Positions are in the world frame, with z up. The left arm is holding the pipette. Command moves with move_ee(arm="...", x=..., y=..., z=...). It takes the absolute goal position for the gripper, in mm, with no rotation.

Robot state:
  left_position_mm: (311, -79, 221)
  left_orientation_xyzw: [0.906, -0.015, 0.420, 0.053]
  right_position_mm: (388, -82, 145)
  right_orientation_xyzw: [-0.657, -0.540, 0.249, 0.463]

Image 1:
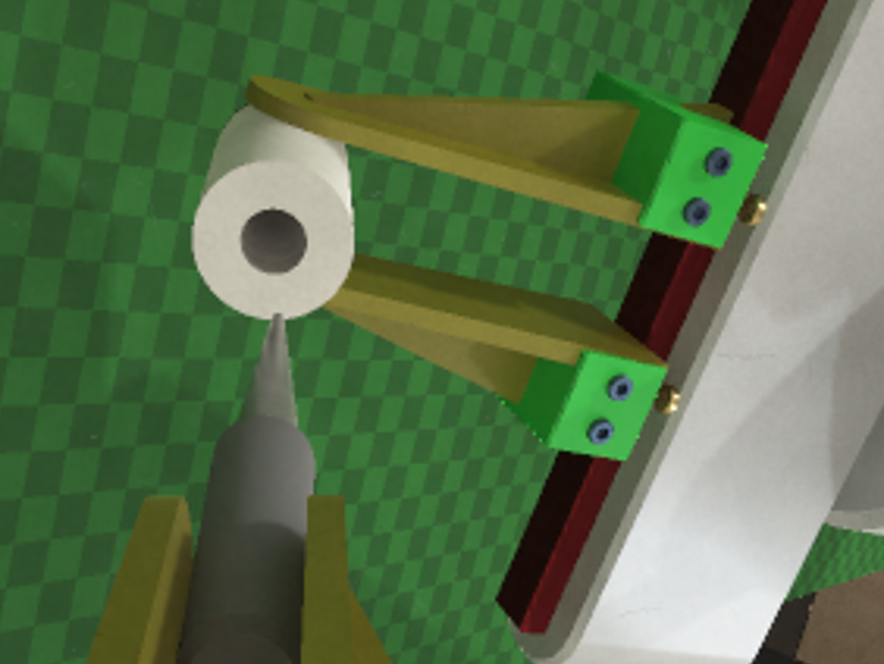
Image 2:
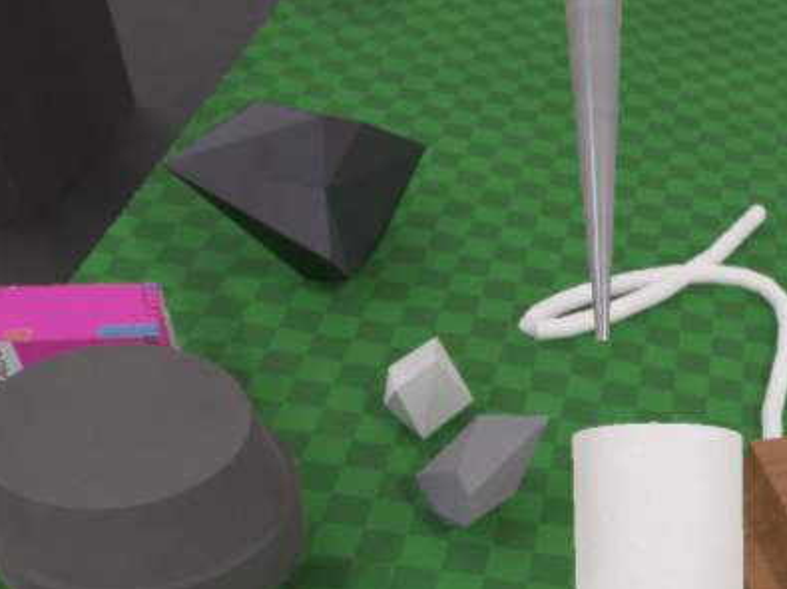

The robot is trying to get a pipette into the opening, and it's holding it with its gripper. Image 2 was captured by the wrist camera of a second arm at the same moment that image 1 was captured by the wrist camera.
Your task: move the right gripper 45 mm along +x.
move_ee(arm="right", x=433, y=-82, z=145)
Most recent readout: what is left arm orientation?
[0.906, -0.015, 0.420, 0.053]
